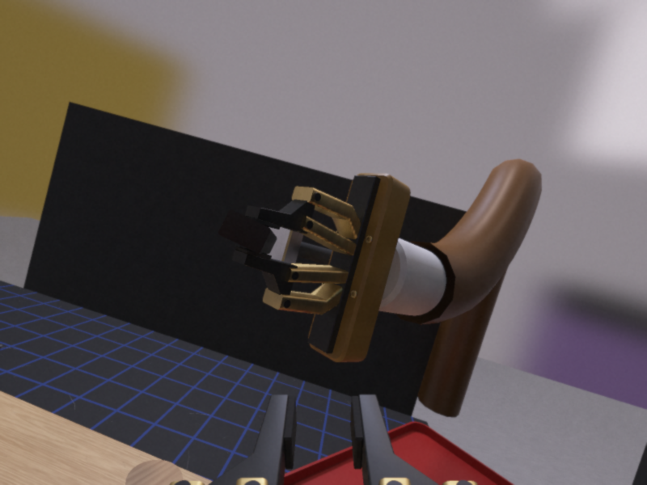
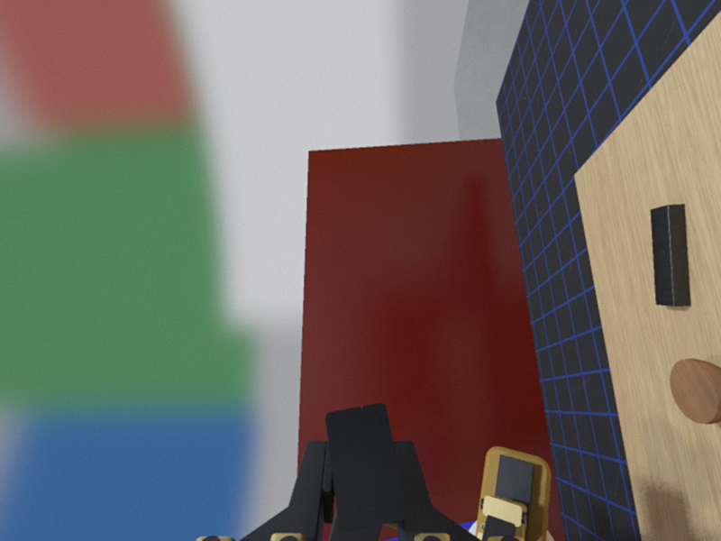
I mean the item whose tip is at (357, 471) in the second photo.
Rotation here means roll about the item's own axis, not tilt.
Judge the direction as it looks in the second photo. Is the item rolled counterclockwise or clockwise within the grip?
counterclockwise
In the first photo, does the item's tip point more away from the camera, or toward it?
toward
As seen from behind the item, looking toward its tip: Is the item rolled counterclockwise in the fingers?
yes
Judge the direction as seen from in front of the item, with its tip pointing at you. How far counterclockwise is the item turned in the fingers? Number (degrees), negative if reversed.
-10
